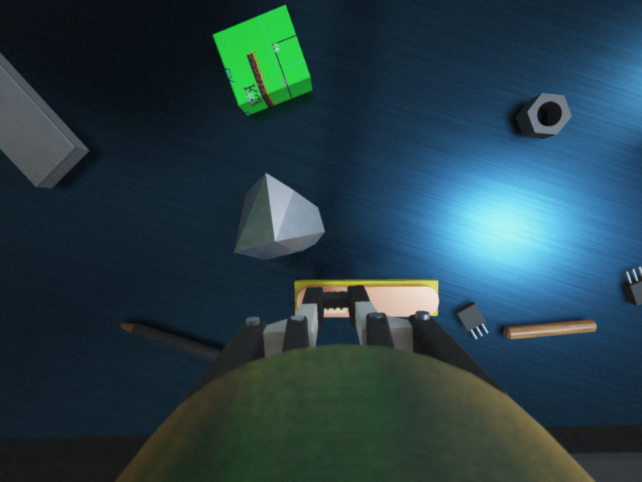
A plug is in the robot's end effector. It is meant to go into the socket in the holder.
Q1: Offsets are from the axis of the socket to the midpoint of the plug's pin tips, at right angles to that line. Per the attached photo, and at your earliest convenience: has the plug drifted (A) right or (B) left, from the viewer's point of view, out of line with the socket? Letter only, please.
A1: A
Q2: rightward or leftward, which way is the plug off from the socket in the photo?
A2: rightward
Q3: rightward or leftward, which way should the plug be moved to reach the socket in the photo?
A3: leftward
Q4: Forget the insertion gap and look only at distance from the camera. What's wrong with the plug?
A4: Too close to the camera.
